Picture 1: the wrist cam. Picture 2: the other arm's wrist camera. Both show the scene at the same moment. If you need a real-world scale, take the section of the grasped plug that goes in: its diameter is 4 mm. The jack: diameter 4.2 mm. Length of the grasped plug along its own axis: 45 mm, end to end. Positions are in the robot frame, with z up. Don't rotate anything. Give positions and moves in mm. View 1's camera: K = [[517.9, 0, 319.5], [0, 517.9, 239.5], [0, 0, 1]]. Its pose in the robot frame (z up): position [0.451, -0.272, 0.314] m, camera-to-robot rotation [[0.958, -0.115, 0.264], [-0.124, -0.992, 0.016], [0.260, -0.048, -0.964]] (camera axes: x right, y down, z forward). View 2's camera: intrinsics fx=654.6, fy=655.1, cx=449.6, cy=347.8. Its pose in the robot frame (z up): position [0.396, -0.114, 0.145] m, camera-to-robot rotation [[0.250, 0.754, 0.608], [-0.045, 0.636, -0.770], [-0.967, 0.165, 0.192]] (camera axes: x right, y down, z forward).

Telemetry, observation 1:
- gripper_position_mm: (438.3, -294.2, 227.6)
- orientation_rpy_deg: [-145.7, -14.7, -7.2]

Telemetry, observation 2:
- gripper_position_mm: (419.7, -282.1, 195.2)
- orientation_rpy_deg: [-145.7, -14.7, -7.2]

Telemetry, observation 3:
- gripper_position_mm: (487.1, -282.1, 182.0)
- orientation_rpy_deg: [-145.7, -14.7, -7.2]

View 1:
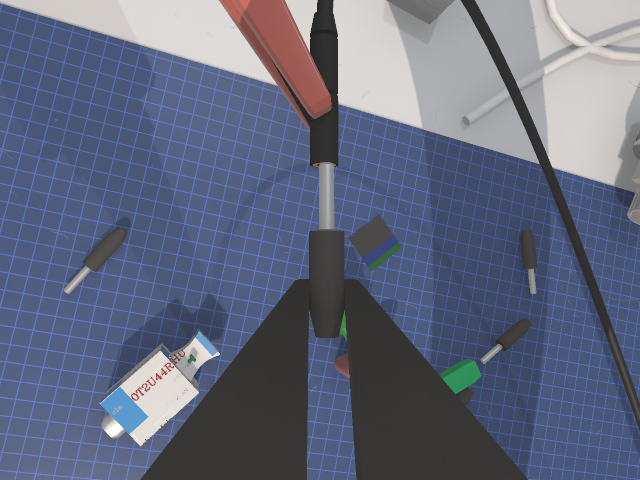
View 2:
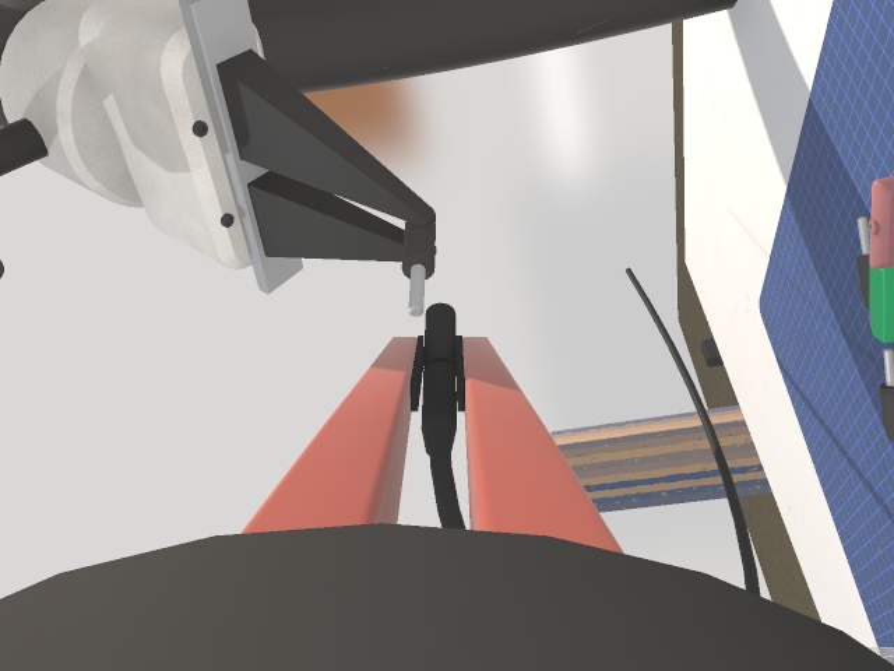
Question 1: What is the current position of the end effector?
(487.1, -282.1, 182.0)
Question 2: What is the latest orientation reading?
[-145.7, -14.7, -7.2]
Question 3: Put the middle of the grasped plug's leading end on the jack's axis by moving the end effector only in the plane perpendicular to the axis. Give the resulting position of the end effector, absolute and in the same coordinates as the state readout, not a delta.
(488.3, -282.3, 175.7)
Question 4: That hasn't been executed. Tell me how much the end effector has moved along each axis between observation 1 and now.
(48.8, 12.1, -45.6)
